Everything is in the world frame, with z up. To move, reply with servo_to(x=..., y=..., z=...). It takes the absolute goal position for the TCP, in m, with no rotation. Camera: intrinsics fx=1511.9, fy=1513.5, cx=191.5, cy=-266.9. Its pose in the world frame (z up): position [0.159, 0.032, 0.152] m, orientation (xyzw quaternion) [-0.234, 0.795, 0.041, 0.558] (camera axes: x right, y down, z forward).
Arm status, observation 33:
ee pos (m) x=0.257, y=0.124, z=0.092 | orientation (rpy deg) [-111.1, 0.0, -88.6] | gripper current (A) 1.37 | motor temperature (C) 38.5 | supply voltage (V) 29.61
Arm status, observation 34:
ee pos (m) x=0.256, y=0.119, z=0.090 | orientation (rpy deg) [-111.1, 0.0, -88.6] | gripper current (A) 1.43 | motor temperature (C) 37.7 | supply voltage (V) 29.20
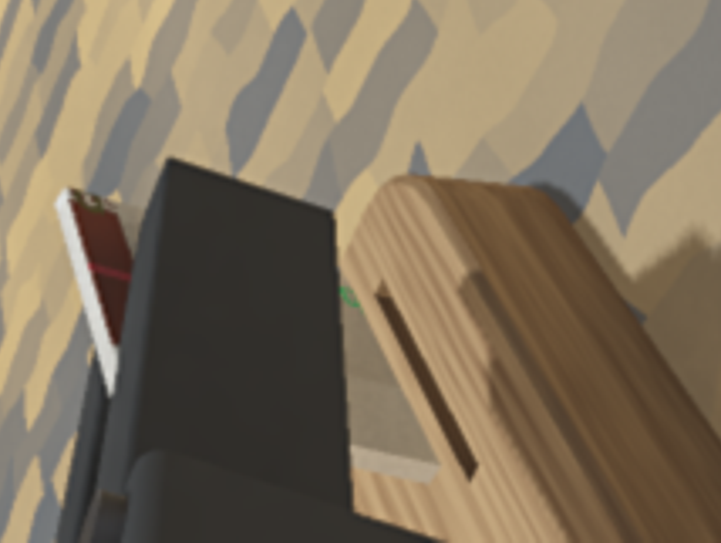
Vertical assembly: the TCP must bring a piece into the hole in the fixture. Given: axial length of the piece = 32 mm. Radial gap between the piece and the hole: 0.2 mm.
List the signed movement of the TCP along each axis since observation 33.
x=-0.001, y=-0.005, z=-0.002

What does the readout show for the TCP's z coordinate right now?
0.090 m

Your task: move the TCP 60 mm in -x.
servo_to(x=0.196, y=0.119, z=0.090)
